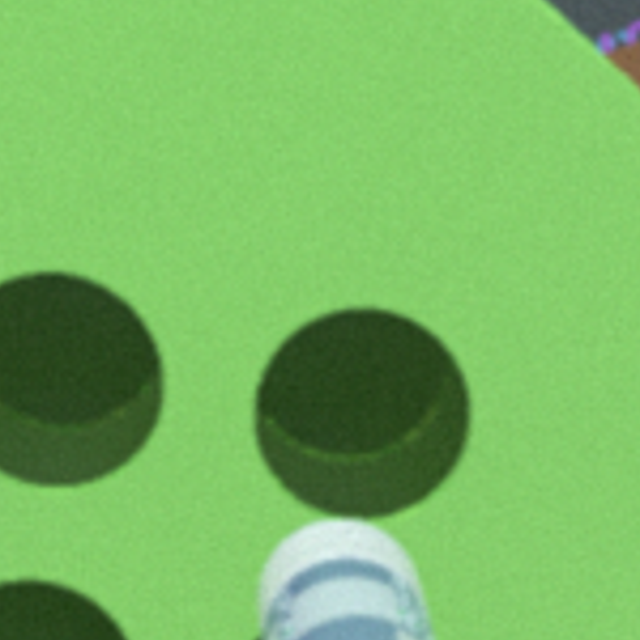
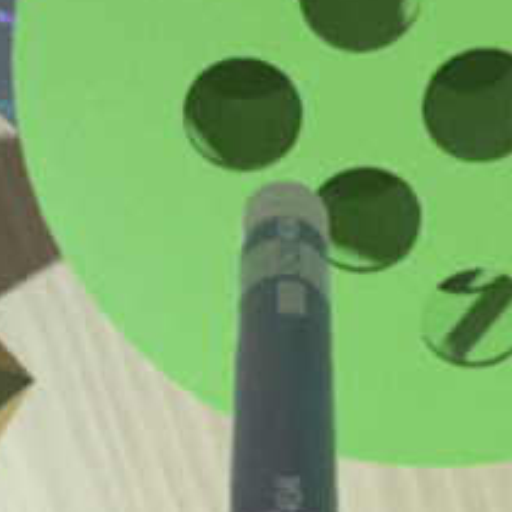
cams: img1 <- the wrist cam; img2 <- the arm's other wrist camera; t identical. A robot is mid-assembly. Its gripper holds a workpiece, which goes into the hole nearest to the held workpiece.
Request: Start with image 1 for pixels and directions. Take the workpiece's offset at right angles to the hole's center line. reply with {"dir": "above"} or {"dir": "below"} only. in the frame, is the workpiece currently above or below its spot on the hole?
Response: {"dir": "below"}

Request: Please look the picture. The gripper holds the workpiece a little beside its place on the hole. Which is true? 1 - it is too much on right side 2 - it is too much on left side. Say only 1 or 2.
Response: 2

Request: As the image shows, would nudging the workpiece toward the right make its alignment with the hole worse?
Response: No

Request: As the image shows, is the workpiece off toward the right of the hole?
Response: No
